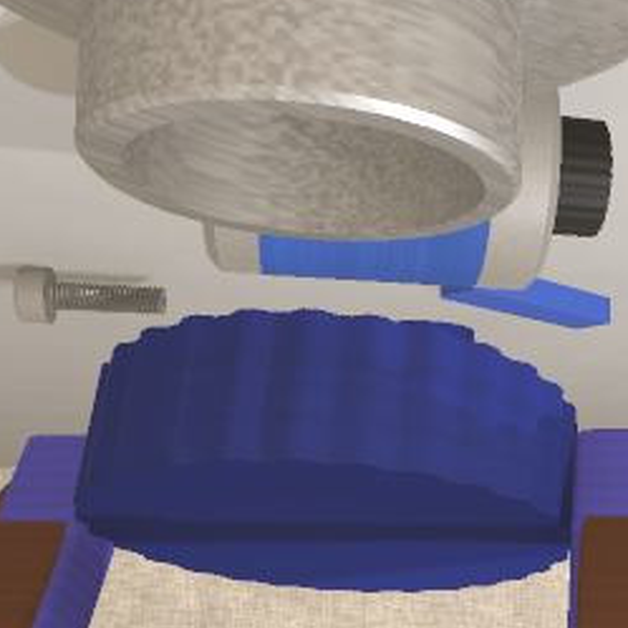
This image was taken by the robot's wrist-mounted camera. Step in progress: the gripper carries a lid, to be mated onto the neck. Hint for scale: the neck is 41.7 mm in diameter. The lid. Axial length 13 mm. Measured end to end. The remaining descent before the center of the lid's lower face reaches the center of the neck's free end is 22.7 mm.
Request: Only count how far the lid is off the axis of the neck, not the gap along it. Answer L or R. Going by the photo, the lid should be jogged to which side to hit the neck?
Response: L

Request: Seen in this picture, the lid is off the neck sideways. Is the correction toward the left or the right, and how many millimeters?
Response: Toward the left, 4.2 mm

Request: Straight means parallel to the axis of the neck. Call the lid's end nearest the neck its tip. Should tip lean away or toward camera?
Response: toward

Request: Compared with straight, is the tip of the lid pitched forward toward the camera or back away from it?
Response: The tip is pitched back away from the camera.

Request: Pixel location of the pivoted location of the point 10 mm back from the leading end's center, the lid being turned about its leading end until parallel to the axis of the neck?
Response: [351, 512]

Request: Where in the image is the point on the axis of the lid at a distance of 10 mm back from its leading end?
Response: [342, 508]

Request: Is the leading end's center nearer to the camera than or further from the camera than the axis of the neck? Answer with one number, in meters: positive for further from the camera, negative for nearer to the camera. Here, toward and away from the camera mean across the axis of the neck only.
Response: 0.0067

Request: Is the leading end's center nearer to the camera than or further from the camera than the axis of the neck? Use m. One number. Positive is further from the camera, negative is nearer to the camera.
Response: 0.0067

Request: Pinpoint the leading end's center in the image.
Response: [352, 417]

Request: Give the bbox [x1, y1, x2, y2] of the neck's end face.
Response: [86, 99, 513, 241]

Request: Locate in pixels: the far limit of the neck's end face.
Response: [315, 239]

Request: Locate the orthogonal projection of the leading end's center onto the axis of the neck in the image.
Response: [309, 409]
